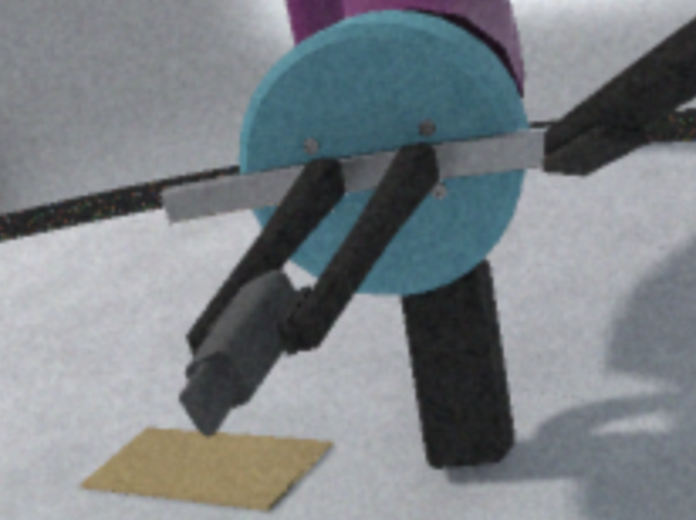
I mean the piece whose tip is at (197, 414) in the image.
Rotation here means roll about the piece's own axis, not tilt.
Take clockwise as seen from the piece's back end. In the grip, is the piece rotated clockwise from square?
Yes
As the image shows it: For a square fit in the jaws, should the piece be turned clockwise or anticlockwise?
Clockwise
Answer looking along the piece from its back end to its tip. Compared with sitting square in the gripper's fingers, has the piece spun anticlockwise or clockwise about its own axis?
Clockwise
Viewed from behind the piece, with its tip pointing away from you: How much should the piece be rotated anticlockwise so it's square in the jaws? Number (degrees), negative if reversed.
17
